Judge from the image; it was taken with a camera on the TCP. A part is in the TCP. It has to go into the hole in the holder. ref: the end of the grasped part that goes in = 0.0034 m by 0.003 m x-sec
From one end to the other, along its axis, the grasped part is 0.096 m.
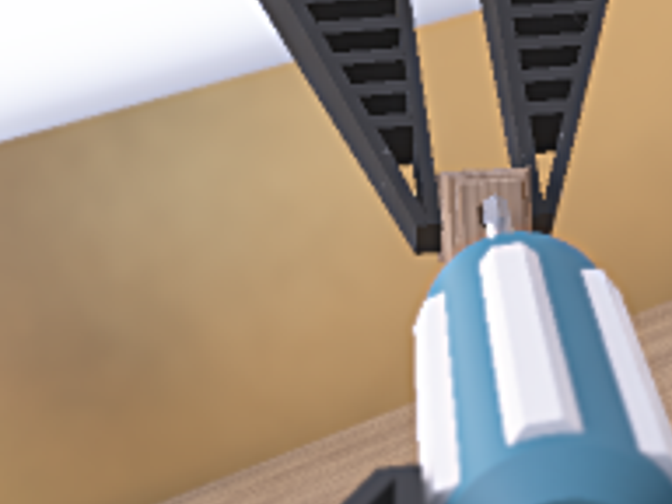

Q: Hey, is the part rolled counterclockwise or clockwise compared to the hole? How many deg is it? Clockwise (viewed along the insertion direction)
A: Unclear from this view: probably between 9° clockwise and 23° counterclockwise. I'd look again from closer, or from another side.

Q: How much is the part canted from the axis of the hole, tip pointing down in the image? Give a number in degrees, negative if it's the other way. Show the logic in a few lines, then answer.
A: Tip at [495, 206]
50 mm back along its center line: [524, 351]
If it were straight, that would be at [548, 201]
The difference has a component of 151.6 px down in the image
At about 10.12 px/mm, that's 151.6 / 10.12 = 15.0 mm
Its rear end leans asin(15.0 / 50) = 17° that way, so its tip points up in the image
Answer: -17

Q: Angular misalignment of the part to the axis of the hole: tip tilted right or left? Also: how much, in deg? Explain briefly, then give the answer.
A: Tip at [495, 206]
50 mm back along its center line: [524, 351]
If it were straight, that would be at [548, 201]
The difference has a component of 20.6 px left
At about 10.01 px/mm, that's 20.6 / 10.01 = 2.1 mm
Its rear end leans asin(2.1 / 50) = 2° that way, so its tip points right
Answer: 2° right

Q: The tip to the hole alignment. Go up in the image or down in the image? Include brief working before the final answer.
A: Tip at [495, 206], hole at [492, 215]
Gap along the axis ≈ 2.6 mm
Pushed straight in, it lands at [493, 206]
Its miss has a component of 9.0 px up in the image
Scale that way ≈ 7.69 px/mm
Offset = 9.0 / 7.69 = 1.2 mm
Answer: down
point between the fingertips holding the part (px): [555, 503]
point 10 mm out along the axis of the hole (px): [501, 215]
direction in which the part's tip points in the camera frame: [-0.03, -0.42, 0.91]
